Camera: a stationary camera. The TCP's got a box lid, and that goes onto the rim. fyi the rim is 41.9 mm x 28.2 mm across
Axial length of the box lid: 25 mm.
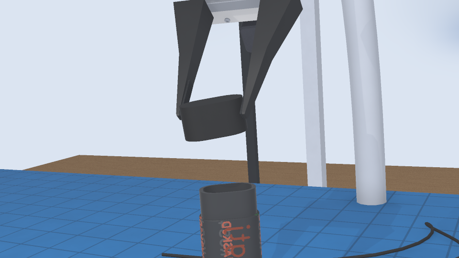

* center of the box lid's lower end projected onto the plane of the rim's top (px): (220, 187)
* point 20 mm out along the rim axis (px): (225, 161)
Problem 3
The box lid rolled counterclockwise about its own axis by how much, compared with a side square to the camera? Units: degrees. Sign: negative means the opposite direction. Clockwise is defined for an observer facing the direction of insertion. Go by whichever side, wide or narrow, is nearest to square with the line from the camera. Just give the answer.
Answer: 2
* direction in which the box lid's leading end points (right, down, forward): [0.17, 0.97, 0.19]
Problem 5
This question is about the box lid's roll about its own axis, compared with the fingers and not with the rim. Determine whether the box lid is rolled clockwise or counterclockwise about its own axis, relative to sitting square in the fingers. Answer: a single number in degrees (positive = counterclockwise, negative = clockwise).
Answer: 26
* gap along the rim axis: 40.2 mm
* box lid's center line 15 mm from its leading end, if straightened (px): (215, 113)
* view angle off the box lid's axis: 79°
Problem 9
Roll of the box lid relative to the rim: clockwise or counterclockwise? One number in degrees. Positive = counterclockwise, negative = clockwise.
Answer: -1
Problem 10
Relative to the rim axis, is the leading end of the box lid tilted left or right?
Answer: right
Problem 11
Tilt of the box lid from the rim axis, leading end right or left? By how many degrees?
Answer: 6° right
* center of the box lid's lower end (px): (216, 133)
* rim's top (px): (227, 187)
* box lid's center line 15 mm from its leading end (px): (213, 114)
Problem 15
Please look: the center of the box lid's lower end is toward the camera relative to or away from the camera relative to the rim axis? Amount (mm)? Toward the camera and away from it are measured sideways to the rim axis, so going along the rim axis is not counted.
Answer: Can't tell exactly from this view: probably between 3.0 mm toward and 10.0 mm away. I'd look again from closer, or from another side.
